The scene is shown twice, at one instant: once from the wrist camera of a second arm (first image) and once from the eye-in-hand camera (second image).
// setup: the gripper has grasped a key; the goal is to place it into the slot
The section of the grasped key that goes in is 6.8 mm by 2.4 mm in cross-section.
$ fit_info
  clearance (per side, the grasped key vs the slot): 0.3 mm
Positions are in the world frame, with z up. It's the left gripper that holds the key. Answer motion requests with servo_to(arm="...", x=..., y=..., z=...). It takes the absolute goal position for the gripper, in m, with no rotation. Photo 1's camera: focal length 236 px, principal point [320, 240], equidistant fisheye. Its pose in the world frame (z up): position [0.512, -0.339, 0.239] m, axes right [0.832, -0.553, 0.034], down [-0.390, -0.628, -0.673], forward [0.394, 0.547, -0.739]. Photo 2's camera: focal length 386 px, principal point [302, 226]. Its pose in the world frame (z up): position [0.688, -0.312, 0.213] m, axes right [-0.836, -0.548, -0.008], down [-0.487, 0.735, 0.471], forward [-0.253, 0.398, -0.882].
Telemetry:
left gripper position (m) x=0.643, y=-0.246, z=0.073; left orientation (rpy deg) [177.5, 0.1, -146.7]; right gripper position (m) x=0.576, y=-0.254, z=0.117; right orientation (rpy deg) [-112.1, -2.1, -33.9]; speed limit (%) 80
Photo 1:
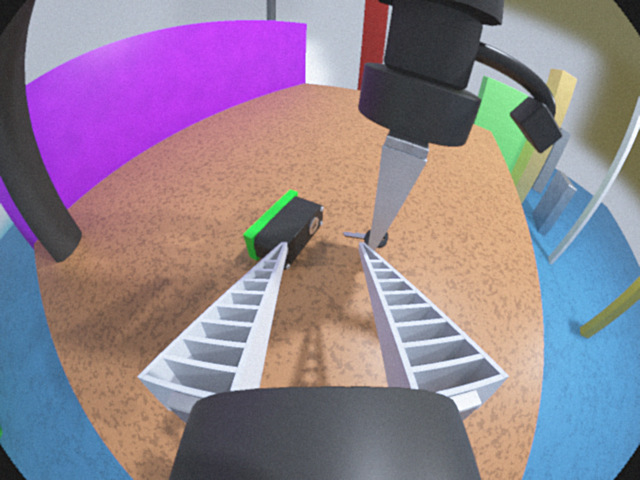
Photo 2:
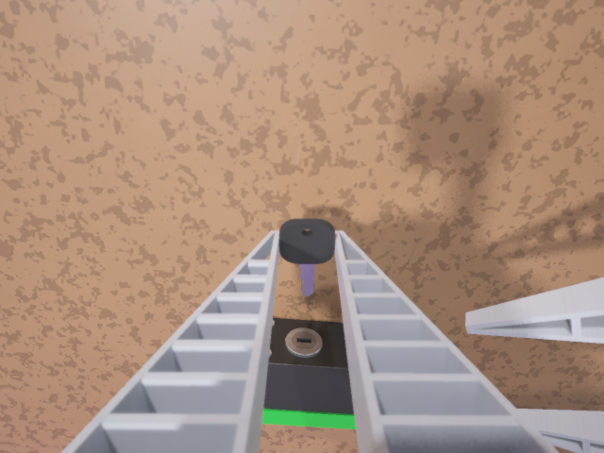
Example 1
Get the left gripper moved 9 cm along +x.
servo_to(arm="left", x=0.733, y=-0.246, z=0.073)

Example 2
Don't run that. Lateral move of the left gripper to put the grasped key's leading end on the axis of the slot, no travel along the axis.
servo_to(arm="left", x=0.641, y=-0.247, z=0.069)

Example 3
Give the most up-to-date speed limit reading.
80%
